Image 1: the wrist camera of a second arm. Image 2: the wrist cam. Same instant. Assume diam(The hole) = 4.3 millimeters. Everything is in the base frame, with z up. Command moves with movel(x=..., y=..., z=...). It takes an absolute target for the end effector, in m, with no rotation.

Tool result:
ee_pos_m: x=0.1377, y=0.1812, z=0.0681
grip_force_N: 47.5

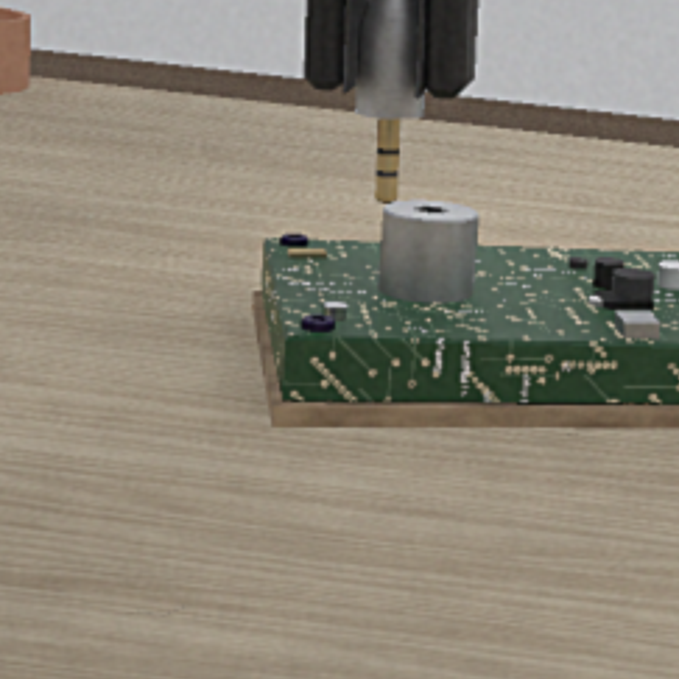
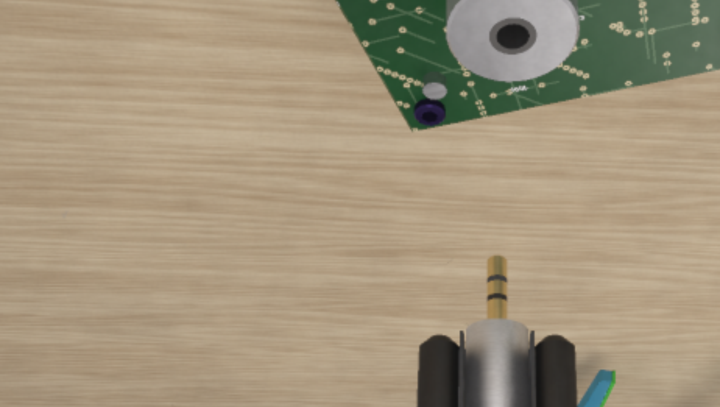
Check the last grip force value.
47.5 N

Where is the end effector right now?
x=0.1377, y=0.1812, z=0.0681
